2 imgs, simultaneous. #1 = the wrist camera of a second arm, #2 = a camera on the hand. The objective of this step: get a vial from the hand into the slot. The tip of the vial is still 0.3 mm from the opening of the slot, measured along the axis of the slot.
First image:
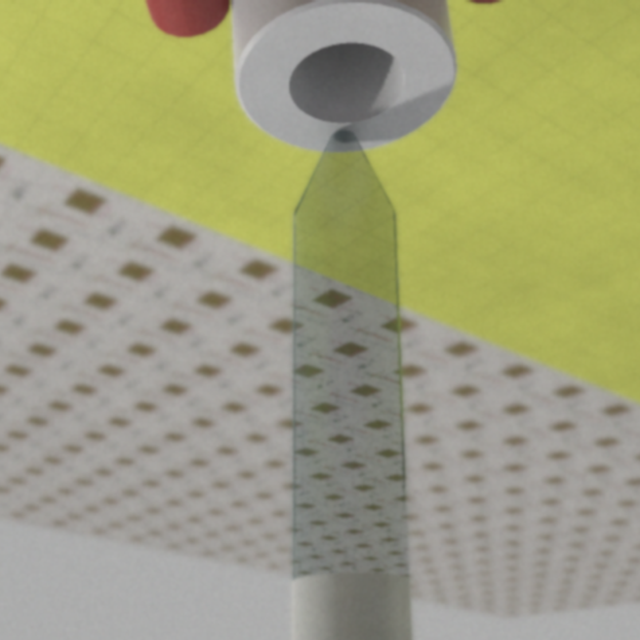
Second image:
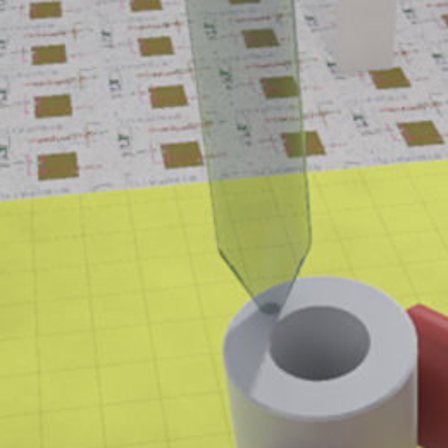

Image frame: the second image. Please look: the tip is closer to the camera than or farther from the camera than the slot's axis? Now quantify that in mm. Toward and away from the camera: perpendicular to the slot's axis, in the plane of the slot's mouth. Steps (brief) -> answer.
The second image: tip at (271, 307), slot at (319, 342)
The first image: tip at (343, 137), slot at (347, 85)
Let g be the gap along the axis, d the offset away from the second image's camera, and s the offset to the right in the second image
s ≈ -5.4 mm
In the second image it looks 4.6 mm out along the axis: 0.68 g + 0.73 d + 0.02 s = 4.6
In the first image it looks -1.0 mm across the axis (right is positive): -0.75 d - 0.67 s = -1.0
Solving: g = 0.3 mm, d = 6.2 mm
So: 6.2 mm farther
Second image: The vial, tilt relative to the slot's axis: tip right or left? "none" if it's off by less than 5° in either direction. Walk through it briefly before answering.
Tip at (271, 307)
30 mm back along its center line: (249, 97)
If it were straight, that would be at (251, 111)
The difference has a component of 0.6 px left
At about 9.24 px/mm, that's 0.6 / 9.24 = 0.1 mm
Its tail end leans asin(0.1 / 30) = 0° that way
So: none
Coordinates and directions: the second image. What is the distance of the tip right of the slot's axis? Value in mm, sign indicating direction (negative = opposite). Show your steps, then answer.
Tip at (271, 307), slot at (319, 342)
Gap along the axis ≈ 0.3 mm
Pushed straight in, it lands at (271, 309)
Its miss has a component of 44.4 px left
Scale that way ≈ 8.24 px/mm
Offset = 44.4 / 8.24 = 5.4 mm
So: -5.4
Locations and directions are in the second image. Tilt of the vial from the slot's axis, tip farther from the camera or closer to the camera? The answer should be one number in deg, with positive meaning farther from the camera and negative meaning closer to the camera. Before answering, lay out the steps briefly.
Tip at (271, 307)
30 mm back along its center line: (249, 97)
If it were straight, that would be at (251, 111)
The difference has a component of 15.7 px farther from the camera
At about 5.47 px/mm, that's 15.7 / 5.47 = 2.9 mm
Its tail end leans asin(2.9 / 30) = 6° that way, so its tip points closer to the camera
So: -6
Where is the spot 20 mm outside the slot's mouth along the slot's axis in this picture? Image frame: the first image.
(363, 248)
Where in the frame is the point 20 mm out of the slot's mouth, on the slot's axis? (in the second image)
(310, 217)
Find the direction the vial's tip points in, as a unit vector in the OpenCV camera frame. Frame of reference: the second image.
[0.09, 0.81, 0.58]
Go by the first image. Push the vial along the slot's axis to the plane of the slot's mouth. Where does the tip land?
(343, 135)
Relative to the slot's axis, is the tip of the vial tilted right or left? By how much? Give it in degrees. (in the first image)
4° right
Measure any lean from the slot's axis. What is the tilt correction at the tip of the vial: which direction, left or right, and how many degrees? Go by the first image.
Left, 4°
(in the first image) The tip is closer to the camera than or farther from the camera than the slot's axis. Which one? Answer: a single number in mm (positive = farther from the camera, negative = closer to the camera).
8.1
